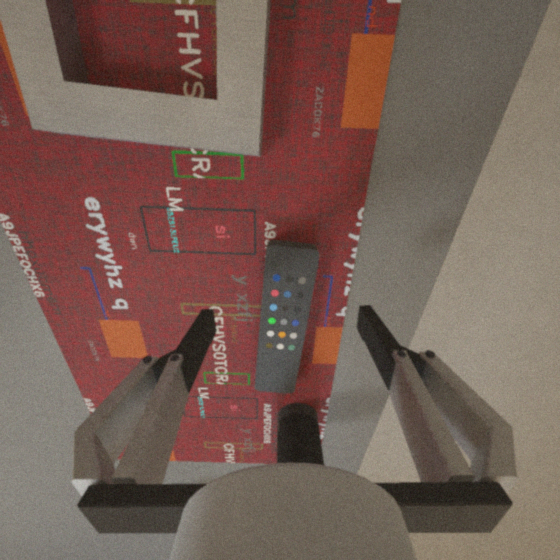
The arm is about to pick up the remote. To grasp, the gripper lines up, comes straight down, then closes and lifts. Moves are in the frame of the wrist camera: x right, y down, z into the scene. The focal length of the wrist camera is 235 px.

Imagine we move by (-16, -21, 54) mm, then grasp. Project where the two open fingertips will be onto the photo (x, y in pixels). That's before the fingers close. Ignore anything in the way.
(213, 289) and (323, 287)

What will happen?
It's held firmly, and lifts cleanly.

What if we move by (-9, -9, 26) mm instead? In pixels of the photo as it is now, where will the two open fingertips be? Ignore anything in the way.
(212, 304) and (337, 302)

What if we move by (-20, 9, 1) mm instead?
(189, 330) and (330, 327)
